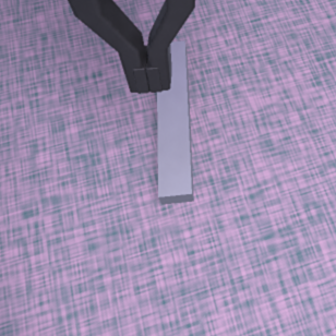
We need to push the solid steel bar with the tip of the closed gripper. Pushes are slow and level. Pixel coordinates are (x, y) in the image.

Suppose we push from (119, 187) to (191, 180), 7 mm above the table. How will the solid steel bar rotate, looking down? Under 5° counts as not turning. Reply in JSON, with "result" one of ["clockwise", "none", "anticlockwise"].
{"result": "anticlockwise"}
